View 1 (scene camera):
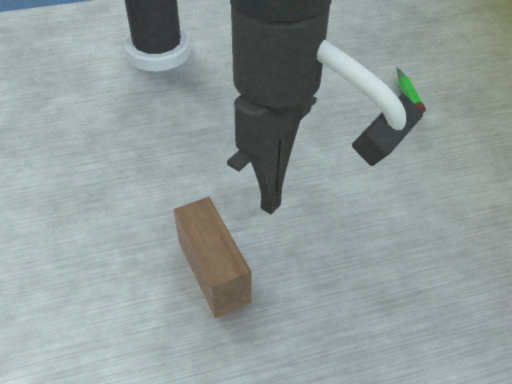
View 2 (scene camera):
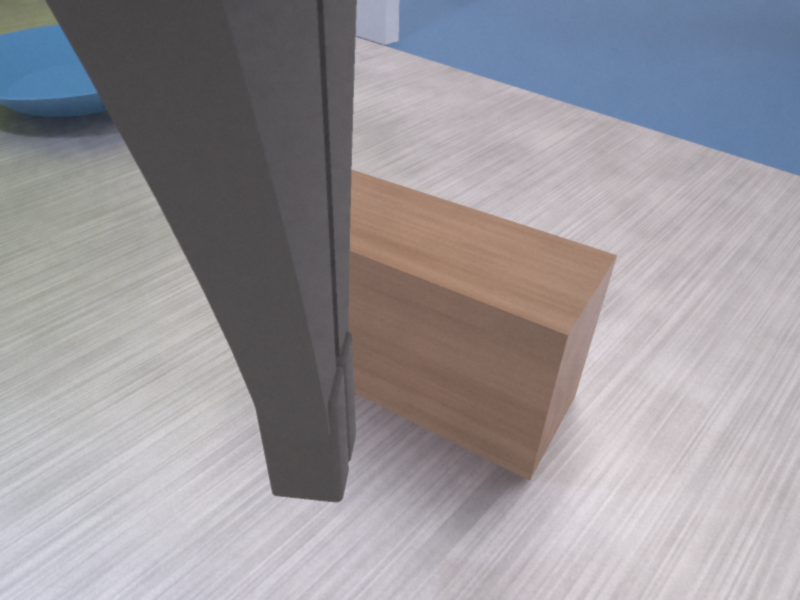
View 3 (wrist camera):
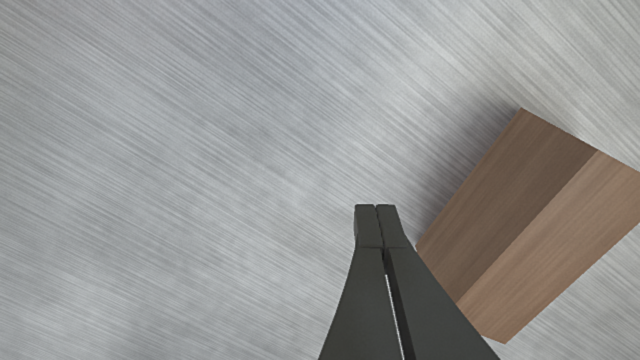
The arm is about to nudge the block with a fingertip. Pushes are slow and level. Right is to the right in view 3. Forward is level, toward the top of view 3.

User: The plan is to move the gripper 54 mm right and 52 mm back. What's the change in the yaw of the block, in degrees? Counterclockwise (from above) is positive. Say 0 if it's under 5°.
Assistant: 28

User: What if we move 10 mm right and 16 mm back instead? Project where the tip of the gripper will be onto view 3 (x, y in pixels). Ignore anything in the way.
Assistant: (393, 248)

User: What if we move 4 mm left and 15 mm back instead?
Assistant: (362, 245)
